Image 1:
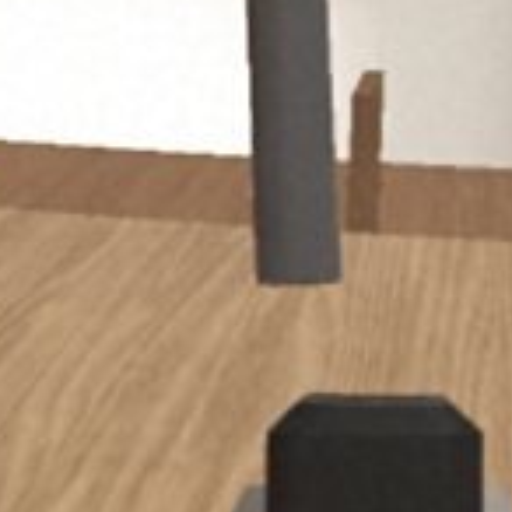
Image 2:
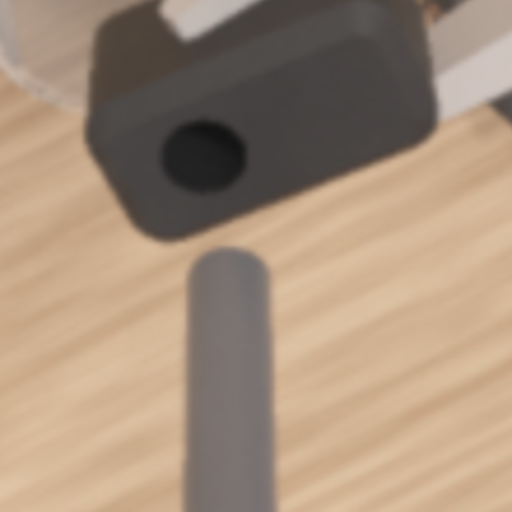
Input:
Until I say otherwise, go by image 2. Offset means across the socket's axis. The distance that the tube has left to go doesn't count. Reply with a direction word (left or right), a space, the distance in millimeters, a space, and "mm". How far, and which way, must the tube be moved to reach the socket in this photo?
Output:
left 2.3 mm
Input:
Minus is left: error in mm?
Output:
2.3 mm
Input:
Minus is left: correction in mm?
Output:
-2.3 mm
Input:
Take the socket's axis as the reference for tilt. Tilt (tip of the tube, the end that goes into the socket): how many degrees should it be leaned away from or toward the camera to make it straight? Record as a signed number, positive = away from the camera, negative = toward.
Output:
4°
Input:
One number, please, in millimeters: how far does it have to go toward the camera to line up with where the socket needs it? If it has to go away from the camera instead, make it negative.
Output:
+6.8 mm
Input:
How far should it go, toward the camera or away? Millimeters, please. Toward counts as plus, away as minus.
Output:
+6.8 mm
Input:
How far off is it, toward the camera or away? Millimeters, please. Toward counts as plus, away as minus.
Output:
-6.8 mm
